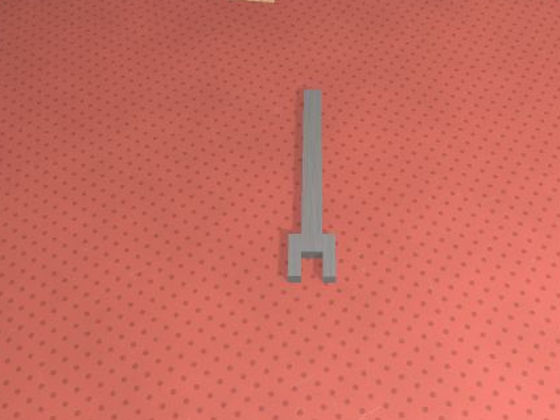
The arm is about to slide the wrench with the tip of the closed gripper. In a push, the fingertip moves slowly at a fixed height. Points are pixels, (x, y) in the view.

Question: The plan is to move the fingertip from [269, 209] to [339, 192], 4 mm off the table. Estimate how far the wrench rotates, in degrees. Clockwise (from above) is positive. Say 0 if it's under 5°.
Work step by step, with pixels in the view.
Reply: In the view, it goes mostly right.
The center of mass is at [312, 184].
The push's line passes below the center of mass.
Pushing right, below the center of mass, turns it counterclockwise.
Answer: -20
